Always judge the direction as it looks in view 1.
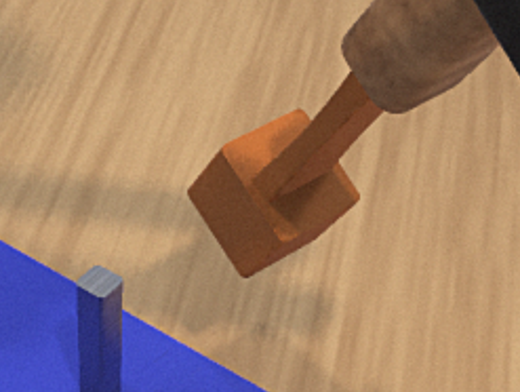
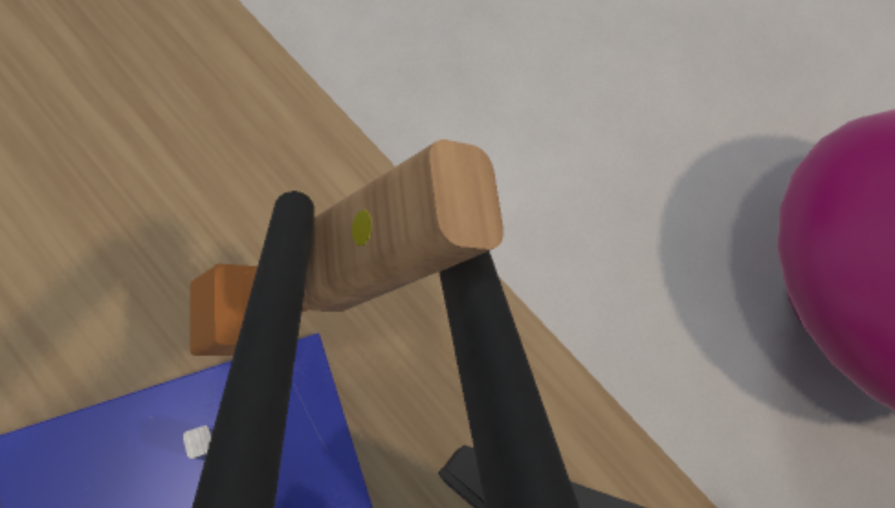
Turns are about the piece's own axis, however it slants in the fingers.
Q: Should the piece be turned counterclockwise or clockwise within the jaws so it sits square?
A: clockwise
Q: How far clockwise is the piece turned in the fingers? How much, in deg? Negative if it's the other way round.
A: -11.1
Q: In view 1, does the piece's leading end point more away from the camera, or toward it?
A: away
